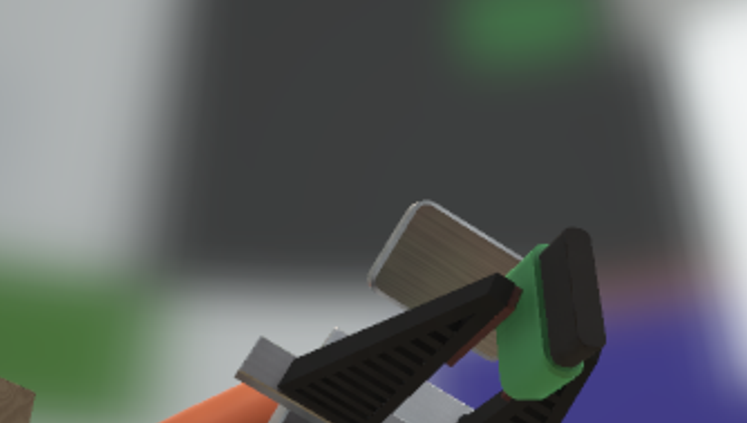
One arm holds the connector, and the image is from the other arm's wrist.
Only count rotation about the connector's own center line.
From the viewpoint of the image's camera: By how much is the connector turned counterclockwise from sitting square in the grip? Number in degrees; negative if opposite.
27
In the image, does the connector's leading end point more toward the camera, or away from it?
Toward
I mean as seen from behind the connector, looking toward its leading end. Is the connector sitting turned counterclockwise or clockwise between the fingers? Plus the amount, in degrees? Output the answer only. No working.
27 degrees clockwise
